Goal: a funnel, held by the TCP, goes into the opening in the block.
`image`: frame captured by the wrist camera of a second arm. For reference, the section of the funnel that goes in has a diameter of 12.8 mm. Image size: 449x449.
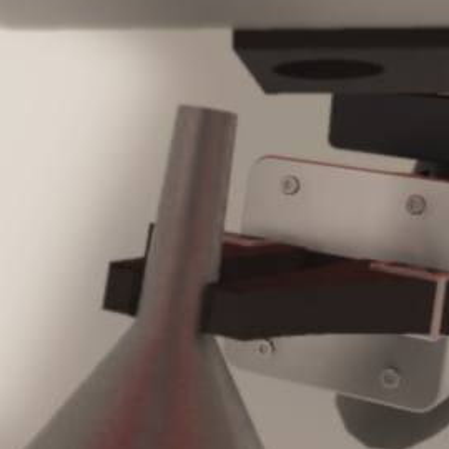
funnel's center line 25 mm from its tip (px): (184, 256)

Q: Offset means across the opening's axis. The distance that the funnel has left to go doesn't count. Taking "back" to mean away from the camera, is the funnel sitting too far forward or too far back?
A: too far back

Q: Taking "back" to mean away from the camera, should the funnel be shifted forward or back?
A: forward
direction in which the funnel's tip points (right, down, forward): [0.15, -0.99, 0.05]

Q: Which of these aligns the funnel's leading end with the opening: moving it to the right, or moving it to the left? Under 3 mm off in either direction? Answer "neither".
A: right

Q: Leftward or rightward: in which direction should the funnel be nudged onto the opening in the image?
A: Rightward
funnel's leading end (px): (208, 109)
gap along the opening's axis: 3.8 mm
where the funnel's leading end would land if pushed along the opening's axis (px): (208, 87)

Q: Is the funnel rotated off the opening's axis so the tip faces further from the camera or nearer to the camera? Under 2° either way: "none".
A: nearer

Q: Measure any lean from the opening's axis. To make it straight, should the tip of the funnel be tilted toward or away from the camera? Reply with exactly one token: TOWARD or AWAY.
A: AWAY

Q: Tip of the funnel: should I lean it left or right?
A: Left.
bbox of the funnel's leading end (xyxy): [178, 104, 237, 114]
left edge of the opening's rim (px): (271, 69)
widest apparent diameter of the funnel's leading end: 61 px
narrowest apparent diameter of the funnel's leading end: 4 px
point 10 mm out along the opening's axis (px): (328, 135)
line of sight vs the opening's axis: 80°
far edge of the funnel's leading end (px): (210, 112)
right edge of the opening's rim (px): (385, 70)
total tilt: 9°
